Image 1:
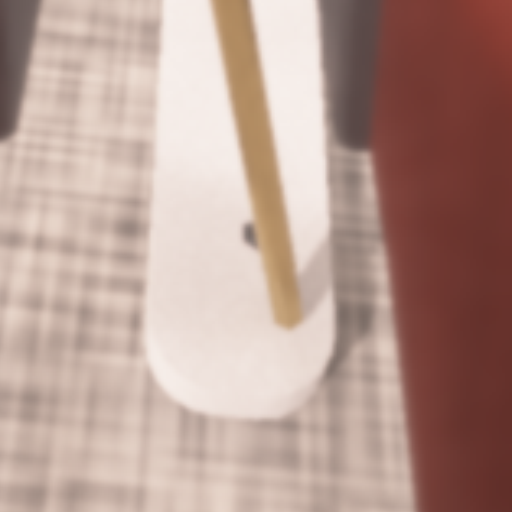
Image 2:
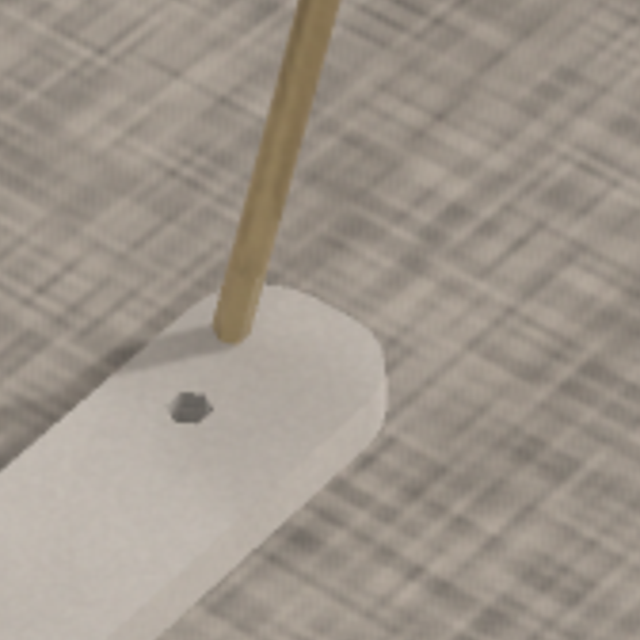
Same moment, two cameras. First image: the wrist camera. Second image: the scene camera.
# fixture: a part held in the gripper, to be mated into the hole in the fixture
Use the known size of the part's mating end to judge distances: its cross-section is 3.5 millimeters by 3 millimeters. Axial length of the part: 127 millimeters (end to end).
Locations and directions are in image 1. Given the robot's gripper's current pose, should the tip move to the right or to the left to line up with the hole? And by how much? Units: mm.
5.4 mm left
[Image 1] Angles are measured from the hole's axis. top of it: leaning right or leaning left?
left
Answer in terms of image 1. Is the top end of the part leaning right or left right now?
Left
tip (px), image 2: [230, 331]
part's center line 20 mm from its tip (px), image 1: [269, 211]
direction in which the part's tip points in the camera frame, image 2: [-0.17, 0.66, 0.73]
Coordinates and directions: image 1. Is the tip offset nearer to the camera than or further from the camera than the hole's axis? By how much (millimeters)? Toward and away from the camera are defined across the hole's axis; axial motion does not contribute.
8.0 mm nearer
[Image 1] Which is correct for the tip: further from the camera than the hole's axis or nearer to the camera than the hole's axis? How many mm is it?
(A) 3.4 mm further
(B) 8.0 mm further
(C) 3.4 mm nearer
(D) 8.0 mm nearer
D
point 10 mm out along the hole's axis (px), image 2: [185, 324]
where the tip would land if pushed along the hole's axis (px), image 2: [230, 335]
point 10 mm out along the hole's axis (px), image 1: [273, 184]
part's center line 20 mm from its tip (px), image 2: [267, 191]
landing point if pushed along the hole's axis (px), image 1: [287, 318]
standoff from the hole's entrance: 0.5 mm
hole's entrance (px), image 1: [259, 234]
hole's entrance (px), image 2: [189, 408]
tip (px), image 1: [288, 315]
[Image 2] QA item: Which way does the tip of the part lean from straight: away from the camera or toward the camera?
The tip leans 9.7° away from the camera.
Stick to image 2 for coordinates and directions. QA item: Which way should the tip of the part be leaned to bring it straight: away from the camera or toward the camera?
The tip should be leaned 9.7° toward the camera.
